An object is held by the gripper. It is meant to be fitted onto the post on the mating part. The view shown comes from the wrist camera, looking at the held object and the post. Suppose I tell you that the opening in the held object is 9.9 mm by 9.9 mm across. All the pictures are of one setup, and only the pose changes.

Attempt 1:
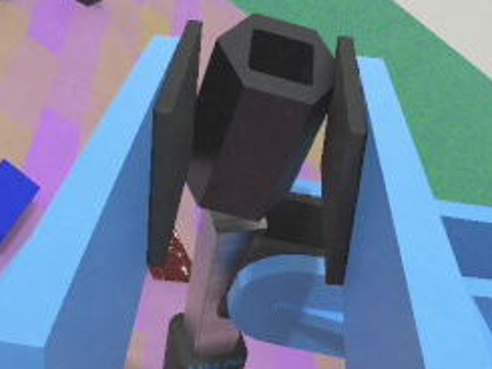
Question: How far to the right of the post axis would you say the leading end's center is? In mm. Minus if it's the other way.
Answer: -2

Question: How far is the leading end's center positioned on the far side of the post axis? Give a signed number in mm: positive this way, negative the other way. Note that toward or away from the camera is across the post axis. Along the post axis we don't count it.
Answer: -1

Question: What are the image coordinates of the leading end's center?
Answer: (232, 176)

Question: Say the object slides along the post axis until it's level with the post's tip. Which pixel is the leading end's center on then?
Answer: (225, 213)

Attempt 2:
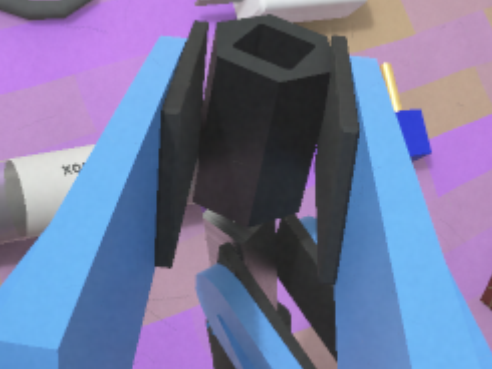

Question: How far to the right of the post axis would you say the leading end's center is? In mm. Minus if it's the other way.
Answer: 1

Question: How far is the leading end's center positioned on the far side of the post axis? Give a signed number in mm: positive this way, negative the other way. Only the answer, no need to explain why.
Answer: -1

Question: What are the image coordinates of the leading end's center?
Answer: (244, 189)

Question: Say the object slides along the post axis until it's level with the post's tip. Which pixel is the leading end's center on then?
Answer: (246, 218)

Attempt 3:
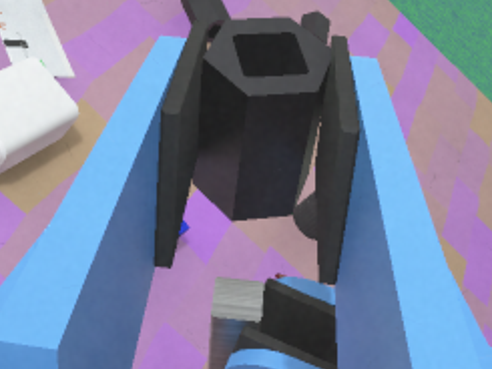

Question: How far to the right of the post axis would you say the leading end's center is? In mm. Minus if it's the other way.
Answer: 0

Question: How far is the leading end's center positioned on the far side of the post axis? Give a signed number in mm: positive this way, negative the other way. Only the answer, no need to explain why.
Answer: 4

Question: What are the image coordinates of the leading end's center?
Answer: (251, 180)

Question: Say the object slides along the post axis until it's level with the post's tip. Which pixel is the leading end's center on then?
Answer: (239, 281)

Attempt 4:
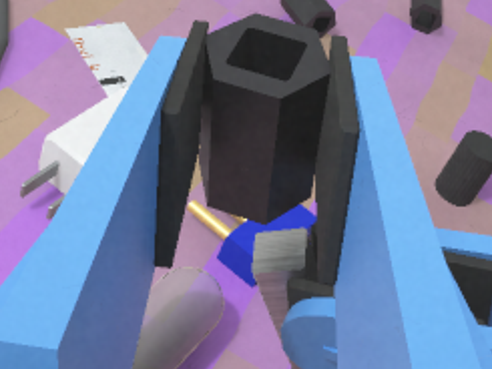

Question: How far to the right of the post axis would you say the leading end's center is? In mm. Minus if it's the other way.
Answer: 0

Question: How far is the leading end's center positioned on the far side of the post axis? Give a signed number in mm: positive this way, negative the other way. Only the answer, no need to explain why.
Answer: 4

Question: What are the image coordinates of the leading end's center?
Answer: (254, 181)

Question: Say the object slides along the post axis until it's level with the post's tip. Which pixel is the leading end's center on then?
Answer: (273, 234)
